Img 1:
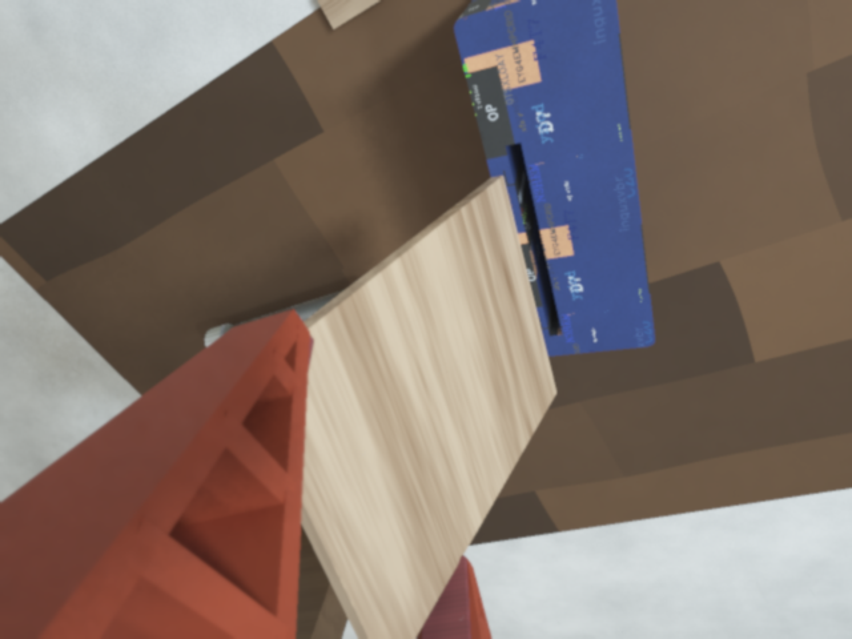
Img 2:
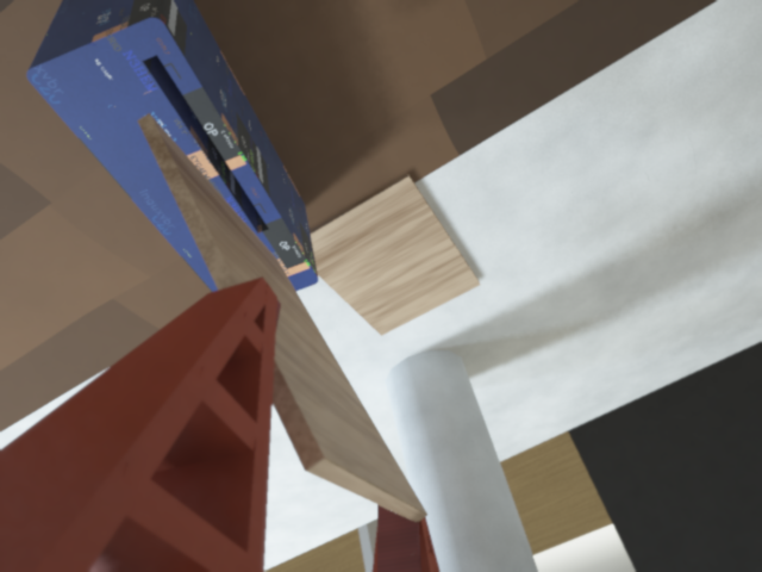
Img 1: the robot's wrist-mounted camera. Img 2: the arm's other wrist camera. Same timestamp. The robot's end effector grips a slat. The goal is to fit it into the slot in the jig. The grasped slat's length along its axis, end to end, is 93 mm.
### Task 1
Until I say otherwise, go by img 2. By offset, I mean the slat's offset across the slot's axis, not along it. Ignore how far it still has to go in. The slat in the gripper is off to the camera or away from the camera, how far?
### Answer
To the camera, 0.7 mm.
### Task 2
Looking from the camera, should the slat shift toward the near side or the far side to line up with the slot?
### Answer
Far side
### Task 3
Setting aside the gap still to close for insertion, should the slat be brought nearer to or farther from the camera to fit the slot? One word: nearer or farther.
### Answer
farther
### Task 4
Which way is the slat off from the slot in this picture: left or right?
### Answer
right
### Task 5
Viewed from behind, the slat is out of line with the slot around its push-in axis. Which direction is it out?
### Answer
Counterclockwise
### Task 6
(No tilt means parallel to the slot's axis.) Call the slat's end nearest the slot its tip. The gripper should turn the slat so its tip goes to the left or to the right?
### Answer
So the tip goes to the right.
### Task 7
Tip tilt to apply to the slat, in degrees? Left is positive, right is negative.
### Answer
-18°
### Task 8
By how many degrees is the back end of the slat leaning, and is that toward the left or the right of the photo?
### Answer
18°, toward the right.
